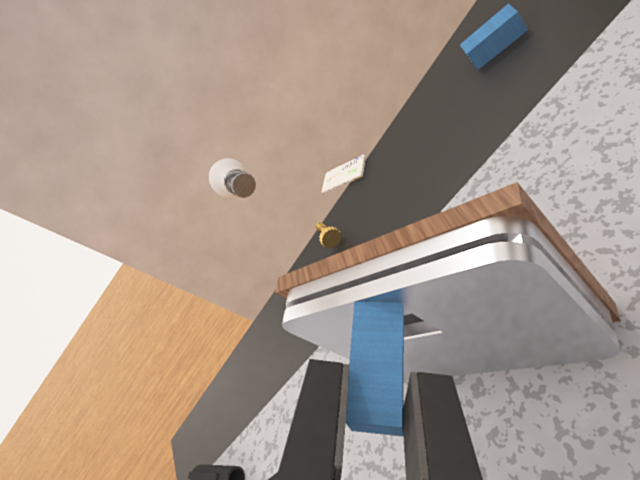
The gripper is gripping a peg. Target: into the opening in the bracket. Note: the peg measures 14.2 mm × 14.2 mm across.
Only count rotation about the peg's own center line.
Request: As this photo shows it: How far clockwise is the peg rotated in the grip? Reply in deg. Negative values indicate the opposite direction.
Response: -9

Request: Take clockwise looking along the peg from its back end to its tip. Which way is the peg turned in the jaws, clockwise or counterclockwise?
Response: counterclockwise

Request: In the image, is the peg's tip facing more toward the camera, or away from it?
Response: away

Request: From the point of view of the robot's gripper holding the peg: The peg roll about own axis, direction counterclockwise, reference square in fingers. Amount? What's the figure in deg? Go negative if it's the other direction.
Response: 9

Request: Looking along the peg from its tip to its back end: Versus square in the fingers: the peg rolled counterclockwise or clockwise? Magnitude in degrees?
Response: 9° clockwise
